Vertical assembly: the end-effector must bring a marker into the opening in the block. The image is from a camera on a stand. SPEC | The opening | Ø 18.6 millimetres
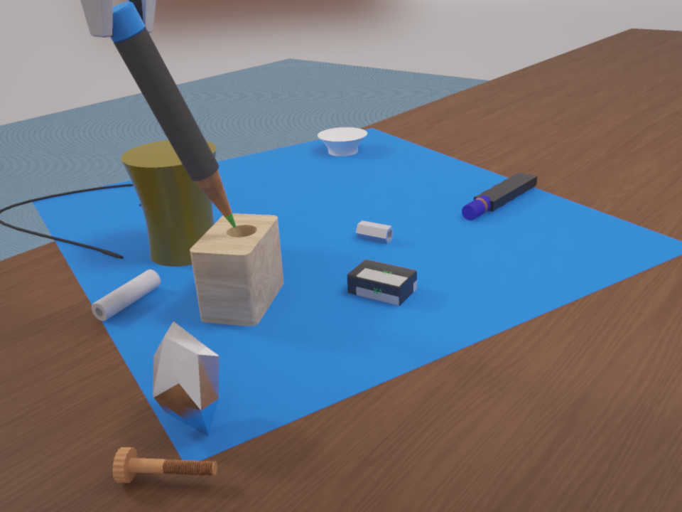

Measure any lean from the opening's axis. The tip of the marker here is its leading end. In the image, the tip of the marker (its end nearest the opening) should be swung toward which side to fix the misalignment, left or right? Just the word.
left
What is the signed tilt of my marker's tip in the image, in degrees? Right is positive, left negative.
19°
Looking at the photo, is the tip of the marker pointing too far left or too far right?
It's pointing too far right.
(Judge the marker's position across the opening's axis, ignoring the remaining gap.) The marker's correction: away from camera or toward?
Away from the camera.
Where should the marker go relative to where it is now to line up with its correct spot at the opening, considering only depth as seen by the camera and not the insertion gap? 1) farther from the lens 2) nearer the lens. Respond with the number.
1
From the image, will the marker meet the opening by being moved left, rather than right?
No
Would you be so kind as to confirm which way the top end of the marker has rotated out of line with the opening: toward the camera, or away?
Toward
